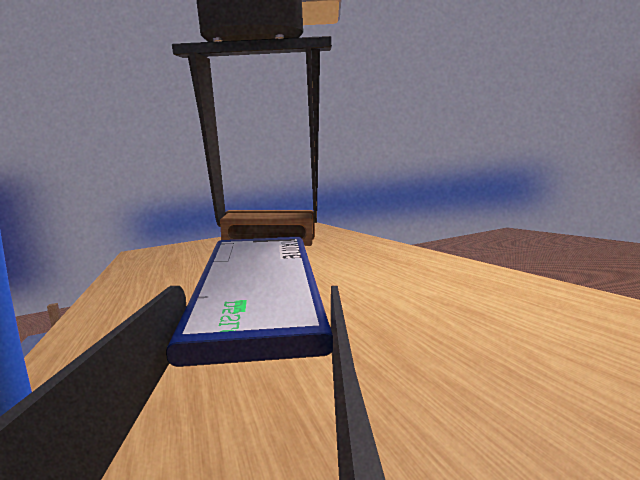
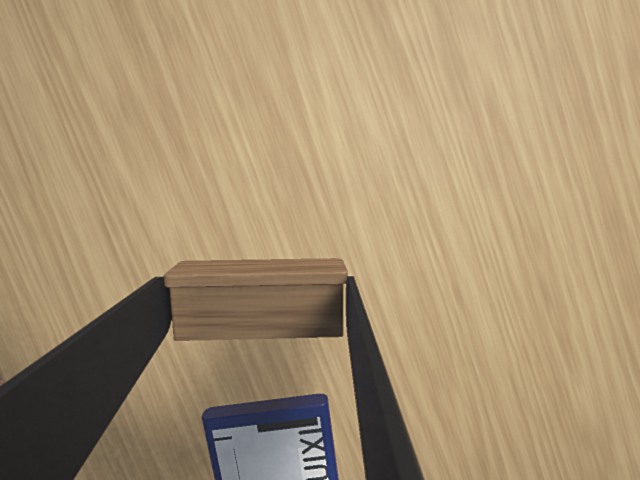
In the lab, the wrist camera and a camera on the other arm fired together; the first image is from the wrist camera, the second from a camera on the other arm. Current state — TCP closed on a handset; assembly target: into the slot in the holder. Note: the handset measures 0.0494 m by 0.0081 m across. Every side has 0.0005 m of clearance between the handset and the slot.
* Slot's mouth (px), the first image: (266, 232)
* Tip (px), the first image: (260, 245)
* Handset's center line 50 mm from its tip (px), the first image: (257, 274)
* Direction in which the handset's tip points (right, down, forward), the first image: [-0.11, -0.26, 0.96]
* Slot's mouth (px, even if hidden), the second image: (261, 328)
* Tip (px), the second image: (264, 405)
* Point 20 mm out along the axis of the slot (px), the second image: (263, 377)
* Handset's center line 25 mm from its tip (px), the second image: (274, 460)
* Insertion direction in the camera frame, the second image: [-0.01, -0.98, -0.19]
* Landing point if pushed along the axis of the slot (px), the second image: (262, 328)
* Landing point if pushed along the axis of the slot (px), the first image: (266, 232)

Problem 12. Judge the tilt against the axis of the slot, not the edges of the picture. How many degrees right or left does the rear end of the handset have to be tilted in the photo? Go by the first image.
7° left.

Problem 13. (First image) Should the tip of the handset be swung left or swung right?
It should be swung right.

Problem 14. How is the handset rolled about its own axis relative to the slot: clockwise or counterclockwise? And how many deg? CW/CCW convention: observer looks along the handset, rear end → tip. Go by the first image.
Counterclockwise, 1°

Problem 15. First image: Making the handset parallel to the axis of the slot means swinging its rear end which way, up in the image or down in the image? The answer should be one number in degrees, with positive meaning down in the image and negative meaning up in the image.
-1

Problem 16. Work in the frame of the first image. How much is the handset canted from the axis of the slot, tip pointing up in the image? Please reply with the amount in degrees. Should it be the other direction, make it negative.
1

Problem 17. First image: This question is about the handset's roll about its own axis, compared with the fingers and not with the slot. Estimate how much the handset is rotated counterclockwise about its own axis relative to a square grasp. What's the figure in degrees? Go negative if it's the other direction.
1
